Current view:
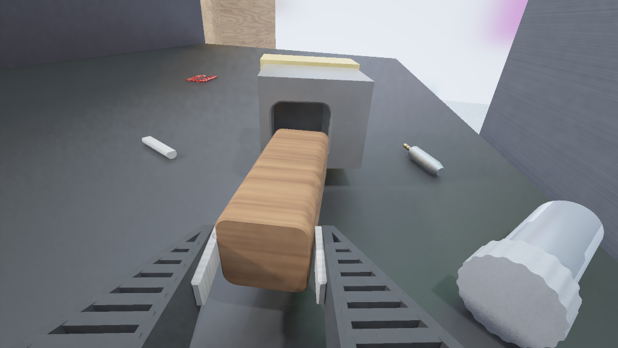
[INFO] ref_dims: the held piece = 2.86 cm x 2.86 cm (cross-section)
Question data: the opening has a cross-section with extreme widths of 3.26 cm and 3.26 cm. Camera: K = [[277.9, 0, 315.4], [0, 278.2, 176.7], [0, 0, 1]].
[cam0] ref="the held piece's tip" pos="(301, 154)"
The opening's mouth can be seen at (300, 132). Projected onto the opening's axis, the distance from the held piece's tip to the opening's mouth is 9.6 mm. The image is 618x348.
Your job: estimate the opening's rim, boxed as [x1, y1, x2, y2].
[270, 102, 332, 159]
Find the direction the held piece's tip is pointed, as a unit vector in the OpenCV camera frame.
[0.11, -0.49, 0.86]
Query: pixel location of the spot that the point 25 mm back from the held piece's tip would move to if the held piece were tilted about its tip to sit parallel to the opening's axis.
(303, 177)
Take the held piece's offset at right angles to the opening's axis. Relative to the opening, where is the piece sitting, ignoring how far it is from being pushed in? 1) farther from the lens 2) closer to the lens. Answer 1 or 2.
1
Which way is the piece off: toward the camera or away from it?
Away from the camera, 9.2 mm.
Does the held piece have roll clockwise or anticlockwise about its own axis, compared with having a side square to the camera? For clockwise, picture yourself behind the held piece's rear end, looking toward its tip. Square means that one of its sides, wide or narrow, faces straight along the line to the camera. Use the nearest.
anticlockwise
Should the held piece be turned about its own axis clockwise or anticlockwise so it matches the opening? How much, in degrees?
clockwise, 1°
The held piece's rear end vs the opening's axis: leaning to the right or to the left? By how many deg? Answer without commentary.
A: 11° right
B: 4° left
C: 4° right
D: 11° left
D
